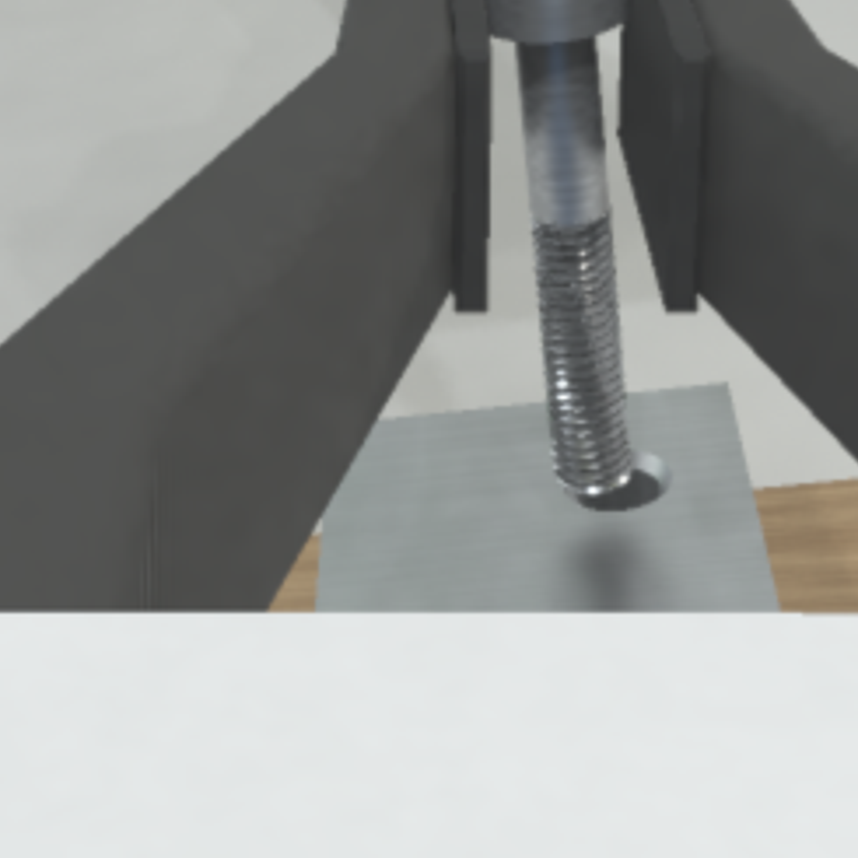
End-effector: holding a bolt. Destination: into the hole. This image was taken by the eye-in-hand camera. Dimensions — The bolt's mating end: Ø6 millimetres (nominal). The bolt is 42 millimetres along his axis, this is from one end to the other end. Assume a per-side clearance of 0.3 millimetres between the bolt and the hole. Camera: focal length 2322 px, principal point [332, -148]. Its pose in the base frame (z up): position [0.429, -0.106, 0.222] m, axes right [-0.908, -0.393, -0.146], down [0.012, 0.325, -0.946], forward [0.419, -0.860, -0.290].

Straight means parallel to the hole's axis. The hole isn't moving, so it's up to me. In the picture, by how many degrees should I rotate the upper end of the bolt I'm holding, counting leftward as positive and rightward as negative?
2°

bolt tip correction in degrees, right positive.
2

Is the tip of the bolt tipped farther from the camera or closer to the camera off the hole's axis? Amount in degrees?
0°

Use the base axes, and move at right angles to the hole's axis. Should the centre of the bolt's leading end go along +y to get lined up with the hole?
No

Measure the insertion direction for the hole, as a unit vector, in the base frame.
[0.00, 0.00, -1.00]

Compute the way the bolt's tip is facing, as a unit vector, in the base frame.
[0.04, 0.01, -1.00]

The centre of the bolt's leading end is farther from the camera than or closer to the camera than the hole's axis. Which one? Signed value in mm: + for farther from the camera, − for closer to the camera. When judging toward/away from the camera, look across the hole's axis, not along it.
-4

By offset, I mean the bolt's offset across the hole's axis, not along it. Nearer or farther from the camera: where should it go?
farther
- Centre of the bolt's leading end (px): [592, 473]
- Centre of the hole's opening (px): [616, 480]
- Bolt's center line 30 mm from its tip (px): [561, 104]
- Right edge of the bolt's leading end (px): [631, 470]
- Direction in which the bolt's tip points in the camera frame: [0.11, 0.95, 0.29]
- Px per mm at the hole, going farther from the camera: 7.3
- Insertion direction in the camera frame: [0.15, 0.95, 0.29]
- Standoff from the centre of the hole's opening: 3 mm
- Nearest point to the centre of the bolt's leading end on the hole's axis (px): [611, 442]
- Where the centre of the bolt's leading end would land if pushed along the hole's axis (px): [597, 512]
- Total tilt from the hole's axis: 2°
